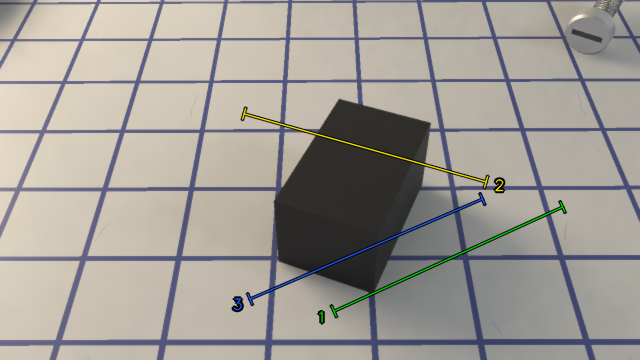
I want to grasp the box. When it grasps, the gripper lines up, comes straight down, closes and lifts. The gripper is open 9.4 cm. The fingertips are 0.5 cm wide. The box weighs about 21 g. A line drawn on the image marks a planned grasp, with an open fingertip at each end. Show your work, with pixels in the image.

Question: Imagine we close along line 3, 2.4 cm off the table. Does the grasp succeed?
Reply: Open fingertips: [249, 299] and [482, 199]
Way in: clear.
The fingers overlap it by 1.0 cm from their tips.
They meet a corner or a slope.
That's too steep for friction to hold.
Answer: No
